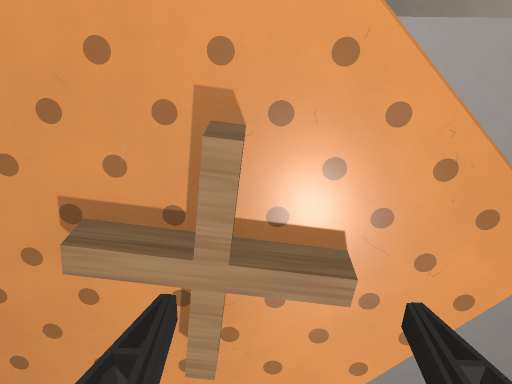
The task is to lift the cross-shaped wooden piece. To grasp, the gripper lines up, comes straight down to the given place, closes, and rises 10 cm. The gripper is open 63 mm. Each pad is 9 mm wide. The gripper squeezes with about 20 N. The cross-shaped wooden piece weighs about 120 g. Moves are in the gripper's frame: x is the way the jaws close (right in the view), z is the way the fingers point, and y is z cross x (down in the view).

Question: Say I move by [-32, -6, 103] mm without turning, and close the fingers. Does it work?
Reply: Yes
